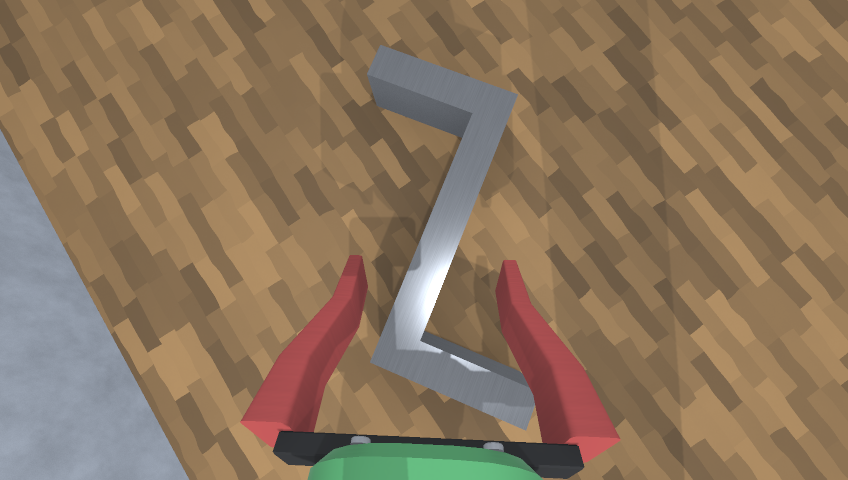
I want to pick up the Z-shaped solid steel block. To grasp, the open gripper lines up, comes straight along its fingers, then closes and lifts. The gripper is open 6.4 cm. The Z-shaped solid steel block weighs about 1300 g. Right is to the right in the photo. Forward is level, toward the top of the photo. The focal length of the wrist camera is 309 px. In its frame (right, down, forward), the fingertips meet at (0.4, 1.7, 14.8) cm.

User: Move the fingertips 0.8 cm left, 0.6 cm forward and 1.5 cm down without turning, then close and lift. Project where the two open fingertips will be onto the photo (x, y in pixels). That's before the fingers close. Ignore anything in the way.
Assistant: (356, 261) and (476, 265)

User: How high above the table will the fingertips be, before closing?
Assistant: 2.4 cm

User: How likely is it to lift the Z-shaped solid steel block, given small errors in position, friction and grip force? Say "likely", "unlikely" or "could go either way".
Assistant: could go either way

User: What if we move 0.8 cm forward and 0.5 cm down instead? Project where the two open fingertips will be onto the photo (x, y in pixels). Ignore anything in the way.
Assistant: (367, 256) and (496, 260)

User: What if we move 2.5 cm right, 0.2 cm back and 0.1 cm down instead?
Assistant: (416, 275) and (550, 280)

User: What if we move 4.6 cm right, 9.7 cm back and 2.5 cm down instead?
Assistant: (459, 458) and (583, 465)

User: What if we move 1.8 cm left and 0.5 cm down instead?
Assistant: (331, 272) and (459, 276)

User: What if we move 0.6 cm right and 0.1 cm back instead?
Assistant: (377, 274) and (510, 278)

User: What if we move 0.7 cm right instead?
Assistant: (379, 272) and (513, 276)
